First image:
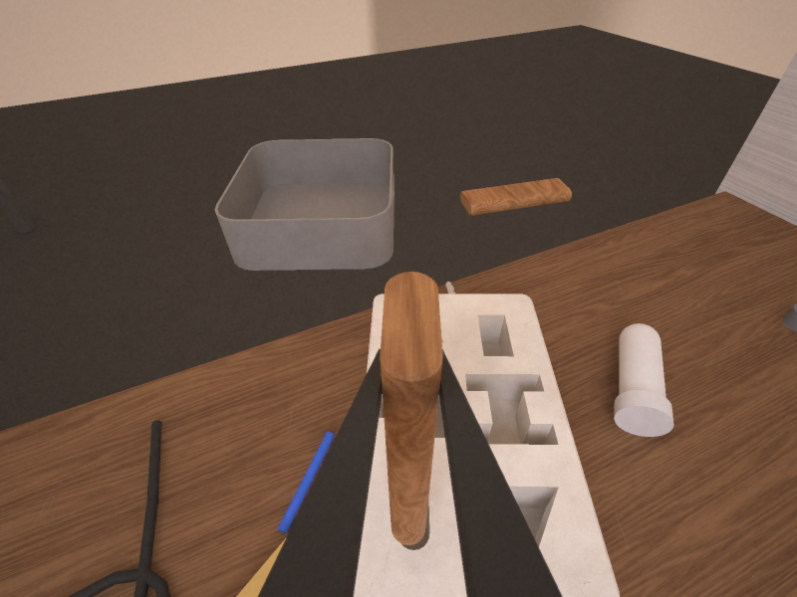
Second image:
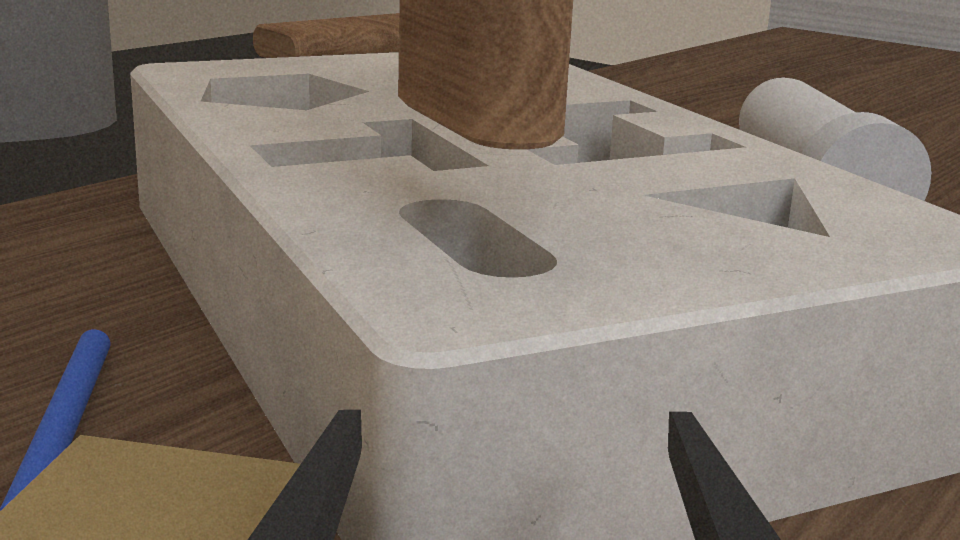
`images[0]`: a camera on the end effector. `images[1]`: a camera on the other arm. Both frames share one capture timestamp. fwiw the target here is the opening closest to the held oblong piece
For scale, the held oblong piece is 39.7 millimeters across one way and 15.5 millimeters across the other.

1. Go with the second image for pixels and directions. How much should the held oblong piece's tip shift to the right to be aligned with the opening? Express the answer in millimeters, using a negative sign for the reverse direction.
0.3
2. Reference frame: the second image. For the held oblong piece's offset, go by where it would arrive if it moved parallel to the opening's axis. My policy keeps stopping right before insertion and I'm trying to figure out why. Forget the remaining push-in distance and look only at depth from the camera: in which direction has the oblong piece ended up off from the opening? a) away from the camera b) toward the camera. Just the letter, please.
b
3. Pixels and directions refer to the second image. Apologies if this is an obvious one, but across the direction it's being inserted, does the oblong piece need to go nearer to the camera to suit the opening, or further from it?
further
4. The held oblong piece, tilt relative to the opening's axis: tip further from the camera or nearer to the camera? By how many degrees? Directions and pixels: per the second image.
Nearer, 1°
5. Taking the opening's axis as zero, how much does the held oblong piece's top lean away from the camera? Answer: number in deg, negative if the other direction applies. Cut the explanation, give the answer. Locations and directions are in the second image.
1
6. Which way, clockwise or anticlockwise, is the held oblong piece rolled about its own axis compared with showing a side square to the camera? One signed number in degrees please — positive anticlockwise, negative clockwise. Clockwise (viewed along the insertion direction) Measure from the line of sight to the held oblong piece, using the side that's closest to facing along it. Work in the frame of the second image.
26
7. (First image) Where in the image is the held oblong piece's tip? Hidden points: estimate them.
(408, 498)
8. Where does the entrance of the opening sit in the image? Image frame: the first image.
(413, 505)
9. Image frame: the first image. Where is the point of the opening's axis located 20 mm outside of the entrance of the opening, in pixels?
(413, 489)
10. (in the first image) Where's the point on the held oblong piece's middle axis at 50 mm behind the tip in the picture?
(409, 447)
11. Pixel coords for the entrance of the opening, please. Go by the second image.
(473, 234)
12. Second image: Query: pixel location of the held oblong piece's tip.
(476, 120)
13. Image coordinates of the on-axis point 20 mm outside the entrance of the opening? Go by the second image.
(478, 116)
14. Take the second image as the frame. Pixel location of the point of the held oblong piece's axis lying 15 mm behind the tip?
(480, 23)
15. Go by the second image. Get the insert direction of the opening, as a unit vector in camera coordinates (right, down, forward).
[-0.04, 0.93, 0.36]
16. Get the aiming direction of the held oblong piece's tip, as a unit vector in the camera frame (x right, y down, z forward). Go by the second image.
[-0.04, 0.94, 0.34]
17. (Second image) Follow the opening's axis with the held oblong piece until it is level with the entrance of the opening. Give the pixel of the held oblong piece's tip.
(471, 244)
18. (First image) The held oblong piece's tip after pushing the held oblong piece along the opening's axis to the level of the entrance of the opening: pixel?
(408, 514)
